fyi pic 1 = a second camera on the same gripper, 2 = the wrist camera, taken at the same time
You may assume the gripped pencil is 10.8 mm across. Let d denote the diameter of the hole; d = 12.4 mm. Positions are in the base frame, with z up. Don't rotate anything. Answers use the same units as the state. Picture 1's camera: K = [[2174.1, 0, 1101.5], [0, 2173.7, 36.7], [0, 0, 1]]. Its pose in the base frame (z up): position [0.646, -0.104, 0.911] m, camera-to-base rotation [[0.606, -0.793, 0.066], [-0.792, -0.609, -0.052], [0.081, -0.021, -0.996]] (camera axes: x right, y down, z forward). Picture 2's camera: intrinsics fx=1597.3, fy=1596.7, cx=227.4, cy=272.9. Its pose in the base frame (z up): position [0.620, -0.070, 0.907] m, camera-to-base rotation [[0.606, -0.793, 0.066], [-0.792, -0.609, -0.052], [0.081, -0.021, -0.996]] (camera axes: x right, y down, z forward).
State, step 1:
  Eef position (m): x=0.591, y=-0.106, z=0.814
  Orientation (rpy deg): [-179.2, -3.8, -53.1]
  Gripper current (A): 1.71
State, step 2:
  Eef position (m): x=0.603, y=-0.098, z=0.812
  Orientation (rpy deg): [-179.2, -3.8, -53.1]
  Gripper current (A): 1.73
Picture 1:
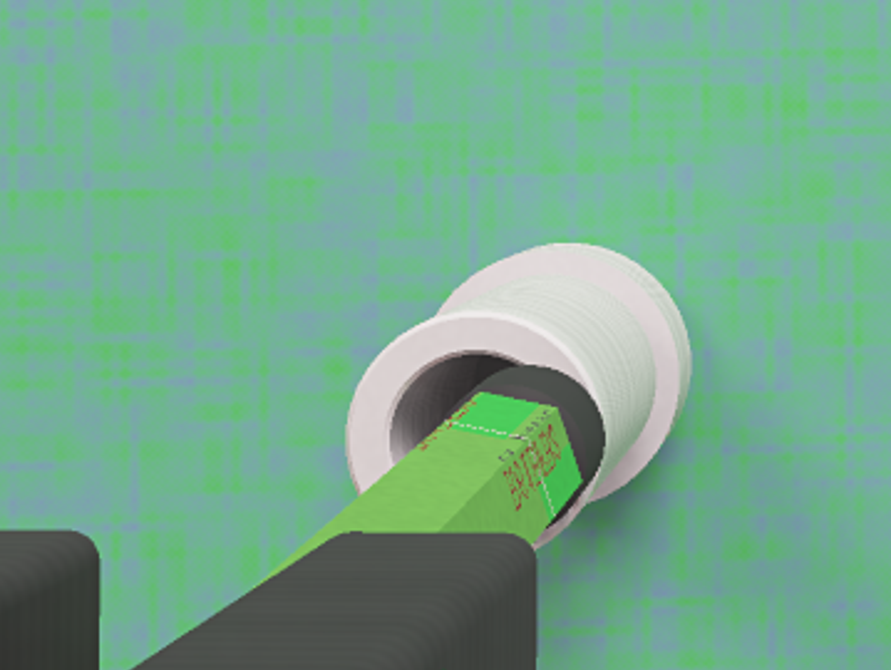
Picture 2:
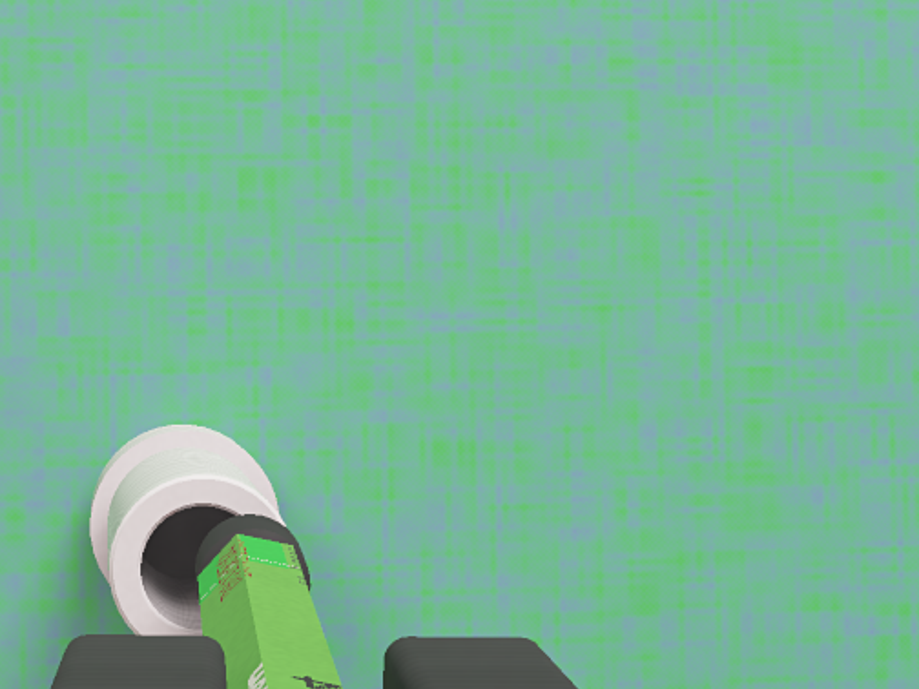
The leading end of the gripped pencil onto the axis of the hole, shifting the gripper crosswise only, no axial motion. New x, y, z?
x=0.600, y=-0.095, z=0.812

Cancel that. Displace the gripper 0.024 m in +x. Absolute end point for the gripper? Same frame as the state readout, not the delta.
x=0.627, y=-0.098, z=0.812

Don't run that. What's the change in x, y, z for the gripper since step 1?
x=0.012, y=0.008, z=-0.002
